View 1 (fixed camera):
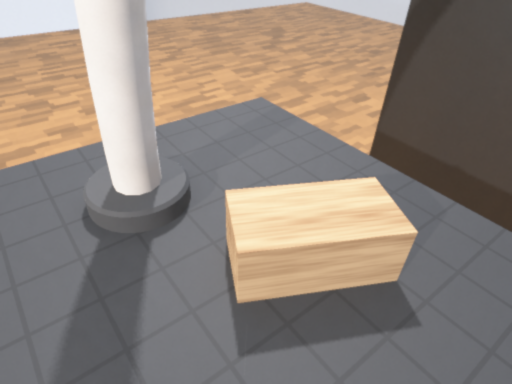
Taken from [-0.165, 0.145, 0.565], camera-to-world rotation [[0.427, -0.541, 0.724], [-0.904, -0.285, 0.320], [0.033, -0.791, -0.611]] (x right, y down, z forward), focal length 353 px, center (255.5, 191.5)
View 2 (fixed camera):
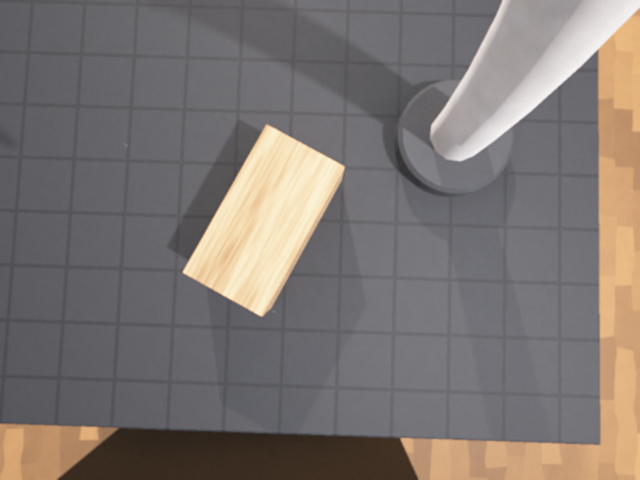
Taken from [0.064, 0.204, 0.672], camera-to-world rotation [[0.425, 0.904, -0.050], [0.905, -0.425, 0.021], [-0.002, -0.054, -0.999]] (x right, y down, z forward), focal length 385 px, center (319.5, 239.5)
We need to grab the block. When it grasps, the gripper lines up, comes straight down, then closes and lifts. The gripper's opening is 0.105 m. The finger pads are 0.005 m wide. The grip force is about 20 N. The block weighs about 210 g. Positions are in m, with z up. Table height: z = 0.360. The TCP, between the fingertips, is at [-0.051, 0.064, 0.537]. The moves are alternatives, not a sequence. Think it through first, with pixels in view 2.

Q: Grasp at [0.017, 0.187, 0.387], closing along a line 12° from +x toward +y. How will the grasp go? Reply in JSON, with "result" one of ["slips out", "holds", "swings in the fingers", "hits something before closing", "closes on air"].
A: Open fingertips: [231, 158] and [315, 270]
Their height above the table: 0.027 m
Way in: clear.
The fingers overlap it by 0.022 m from their tips.
Width at the pads: 0.069 m
Once gripped, the pads press on it about 25° from head-on.
Weight: about 210 g
Center of mass: [269, 222], 0.007 m horizontally from the middle of where it's gripped
The pads can hold that.
Answer: {"result": "holds"}

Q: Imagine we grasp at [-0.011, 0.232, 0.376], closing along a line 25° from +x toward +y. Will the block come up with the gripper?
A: Open fingertips: [259, 116] and [363, 201]
Their height above the table: 0.016 m
Way in: clear.
The fingers overlap it by 0.033 m from their tips.
They only catch its edge, so the first finger pushes it aside.
Answer: No.

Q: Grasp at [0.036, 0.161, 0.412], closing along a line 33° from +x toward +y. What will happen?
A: Open fingertips: [179, 209] and [311, 291]
Their height above the table: 0.052 m
Way in: clear.
Between the pads: nothing. They close 0.003 m short of it.
Answer: The fingers miss it, and close on air.

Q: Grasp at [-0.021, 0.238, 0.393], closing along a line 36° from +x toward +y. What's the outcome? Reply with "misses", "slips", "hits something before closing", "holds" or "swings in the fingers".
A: Open fingertips: [250, 103] and [375, 170]
Their height above the table: 0.033 m
Way in: clear.
Between the pads: nothing. They close 0.009 m to the side of it.
Answer: misses

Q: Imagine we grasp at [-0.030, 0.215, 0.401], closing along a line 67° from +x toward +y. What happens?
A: Open fingertips: [204, 138] and [351, 134]
Their height above the table: 0.041 m
Way in: clear.
The fingers overlap it by 0.008 m from their tips.
They meet a corner or a slope.
That's too steep for friction to hold.
Answer: It slips out as the fingers close.
